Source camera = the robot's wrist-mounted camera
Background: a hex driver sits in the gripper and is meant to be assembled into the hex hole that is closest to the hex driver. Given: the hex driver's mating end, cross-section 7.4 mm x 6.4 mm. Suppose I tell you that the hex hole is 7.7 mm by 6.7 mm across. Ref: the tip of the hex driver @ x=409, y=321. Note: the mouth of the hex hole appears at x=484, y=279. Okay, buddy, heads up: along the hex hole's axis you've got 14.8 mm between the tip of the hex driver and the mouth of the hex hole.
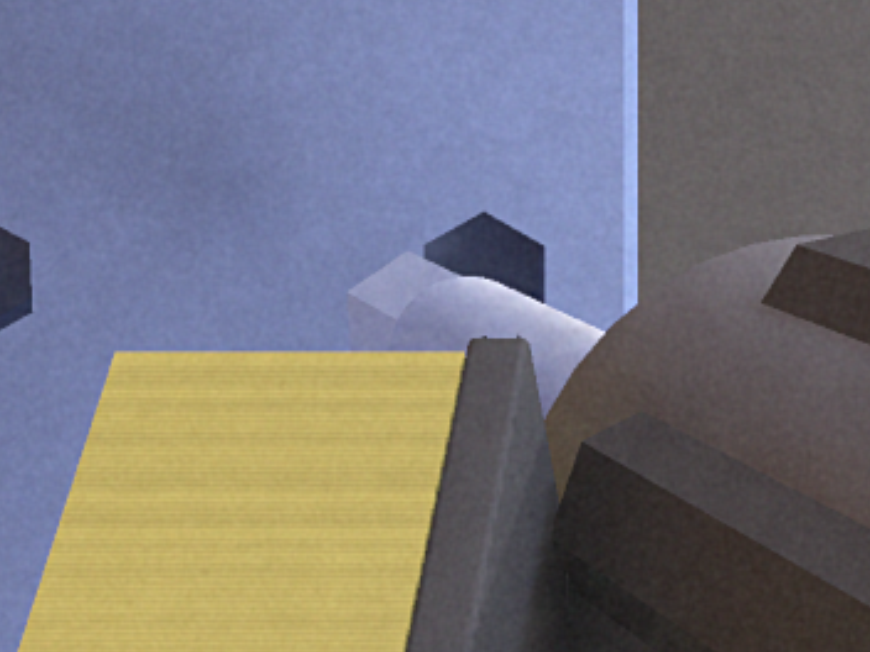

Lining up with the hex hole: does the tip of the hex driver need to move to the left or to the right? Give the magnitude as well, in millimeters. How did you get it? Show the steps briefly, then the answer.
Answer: Leading end at x=409, y=321, hex hole at x=484, y=279
Gap along the axis ≈ 14.8 mm
Pushed straight in, it lands at x=410, y=276
Its miss has a component of 74.4 px to the left
Scale that way ≈ 18.25 px/mm
Offset = 74.4 / 18.25 = 4.1 mm
=> right, 4.1 mm

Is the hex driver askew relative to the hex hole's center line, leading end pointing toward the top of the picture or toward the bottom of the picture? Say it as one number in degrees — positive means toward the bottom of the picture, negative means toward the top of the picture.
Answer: 0

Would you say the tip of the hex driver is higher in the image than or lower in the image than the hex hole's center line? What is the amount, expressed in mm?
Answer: higher, 0.3 mm

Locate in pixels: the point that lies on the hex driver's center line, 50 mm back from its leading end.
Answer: x=784, y=527

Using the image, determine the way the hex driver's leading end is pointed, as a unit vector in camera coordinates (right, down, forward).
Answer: [-0.46, -0.21, 0.86]

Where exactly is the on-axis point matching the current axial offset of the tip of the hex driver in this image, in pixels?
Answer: x=491, y=325
